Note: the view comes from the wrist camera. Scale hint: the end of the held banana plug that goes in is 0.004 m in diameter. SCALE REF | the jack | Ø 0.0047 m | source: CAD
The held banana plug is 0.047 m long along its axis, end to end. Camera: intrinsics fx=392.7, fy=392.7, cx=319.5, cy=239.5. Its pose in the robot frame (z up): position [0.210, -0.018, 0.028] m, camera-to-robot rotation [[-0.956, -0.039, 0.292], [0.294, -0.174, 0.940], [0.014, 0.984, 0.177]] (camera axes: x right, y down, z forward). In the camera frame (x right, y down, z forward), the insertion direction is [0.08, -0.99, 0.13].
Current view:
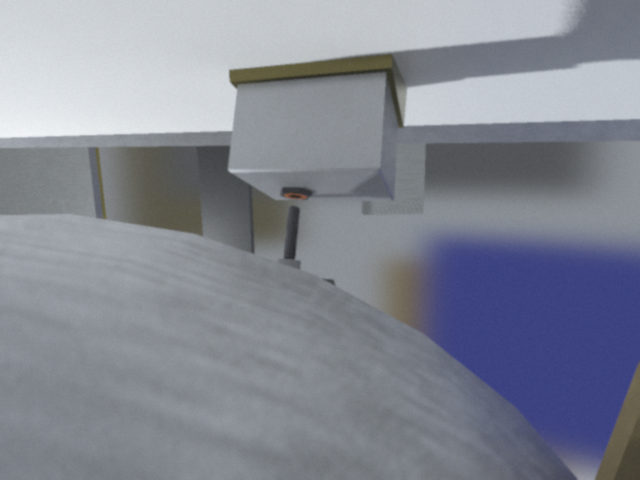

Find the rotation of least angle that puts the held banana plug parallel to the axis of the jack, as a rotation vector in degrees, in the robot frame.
[0, -1, 0]
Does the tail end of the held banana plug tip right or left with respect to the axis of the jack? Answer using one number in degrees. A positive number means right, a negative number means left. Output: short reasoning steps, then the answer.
Tip at (294, 206)
10 mm back along its center line: (291, 235)
If it were straight, that would be at (291, 235)
The difference has a component of 0.2 px left
At about 3.01 px/mm, that's 0.2 / 3.01 = 0.1 mm
Its tail end leans asin(0.1 / 10) = 1° that way, so its tip points right
So: -1
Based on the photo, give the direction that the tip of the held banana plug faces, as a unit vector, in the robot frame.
[-0.01, 0.31, -0.95]
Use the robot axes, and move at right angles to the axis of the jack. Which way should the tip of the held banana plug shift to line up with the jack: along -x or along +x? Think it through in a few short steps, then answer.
Move right ≈ 0.1 mm, along [-0.93, 0.34, 0.11]
Move farther from the camera ≈ -7.0 mm, along [0.36, 0.88, 0.29]
x: 0.1 × -0.93 + -7.0 × 0.36 = -2.6 mm
So: -x
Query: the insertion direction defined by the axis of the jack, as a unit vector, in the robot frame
[0.00, 0.31, -0.95]
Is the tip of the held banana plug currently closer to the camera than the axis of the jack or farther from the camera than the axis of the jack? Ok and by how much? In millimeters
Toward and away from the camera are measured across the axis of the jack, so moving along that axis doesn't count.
farther, 7.0 mm
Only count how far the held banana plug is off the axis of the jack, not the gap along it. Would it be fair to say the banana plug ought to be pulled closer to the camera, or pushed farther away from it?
pulled
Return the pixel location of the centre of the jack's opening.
(295, 196)
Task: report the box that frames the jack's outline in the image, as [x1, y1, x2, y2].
[288, 194, 302, 198]
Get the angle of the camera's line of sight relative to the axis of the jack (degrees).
77°
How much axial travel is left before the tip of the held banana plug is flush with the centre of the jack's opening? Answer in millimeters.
1.9 mm
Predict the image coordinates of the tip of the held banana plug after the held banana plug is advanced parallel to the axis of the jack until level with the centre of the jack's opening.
(294, 201)
